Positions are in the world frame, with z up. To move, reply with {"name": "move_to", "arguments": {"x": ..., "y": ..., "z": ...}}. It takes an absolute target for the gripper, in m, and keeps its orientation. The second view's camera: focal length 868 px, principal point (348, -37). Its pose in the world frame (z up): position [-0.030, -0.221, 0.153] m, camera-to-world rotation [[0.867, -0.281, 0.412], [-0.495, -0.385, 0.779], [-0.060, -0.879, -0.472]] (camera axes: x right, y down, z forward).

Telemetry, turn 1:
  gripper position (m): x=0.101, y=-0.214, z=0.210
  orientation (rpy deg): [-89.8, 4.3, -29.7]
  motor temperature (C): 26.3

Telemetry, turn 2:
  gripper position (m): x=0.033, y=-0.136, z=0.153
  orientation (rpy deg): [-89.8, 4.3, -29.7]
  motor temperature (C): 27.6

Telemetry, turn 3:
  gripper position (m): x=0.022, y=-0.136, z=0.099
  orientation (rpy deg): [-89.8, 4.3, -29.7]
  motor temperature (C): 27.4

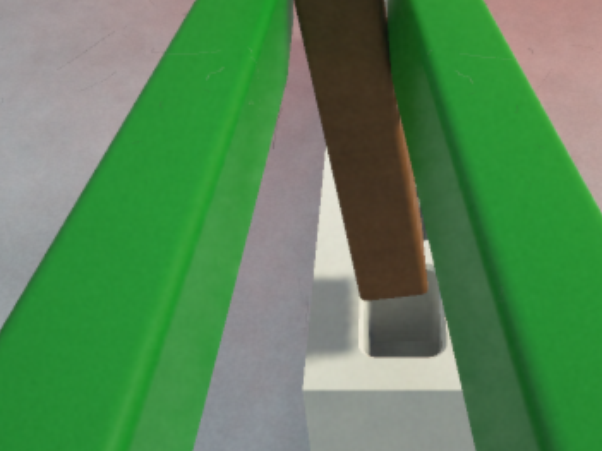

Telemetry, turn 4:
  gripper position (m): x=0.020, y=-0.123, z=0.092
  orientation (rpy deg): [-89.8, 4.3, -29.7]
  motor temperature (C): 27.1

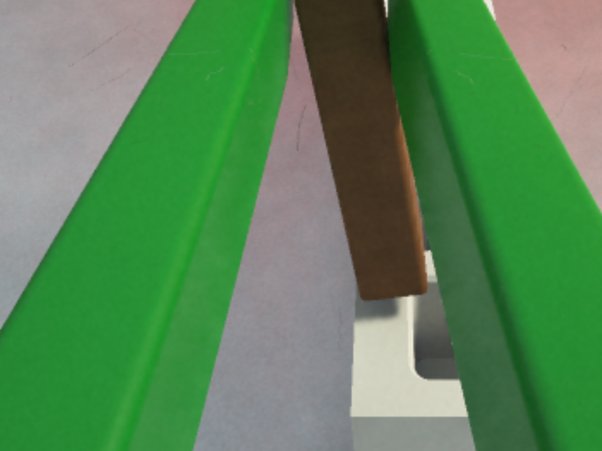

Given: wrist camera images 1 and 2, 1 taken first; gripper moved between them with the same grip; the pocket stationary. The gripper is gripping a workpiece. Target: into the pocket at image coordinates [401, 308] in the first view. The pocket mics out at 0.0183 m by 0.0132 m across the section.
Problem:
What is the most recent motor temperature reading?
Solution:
27.1 C

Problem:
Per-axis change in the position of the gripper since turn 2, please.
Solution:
x=-0.013, y=0.013, z=-0.061

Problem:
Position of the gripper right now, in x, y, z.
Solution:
x=0.020, y=-0.123, z=0.092
